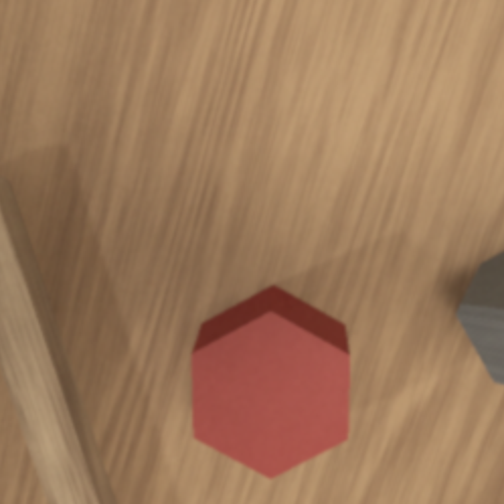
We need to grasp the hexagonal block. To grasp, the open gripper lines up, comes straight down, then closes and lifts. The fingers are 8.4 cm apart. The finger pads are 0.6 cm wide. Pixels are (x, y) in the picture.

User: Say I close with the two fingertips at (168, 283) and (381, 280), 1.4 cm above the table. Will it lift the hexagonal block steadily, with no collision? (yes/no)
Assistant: no
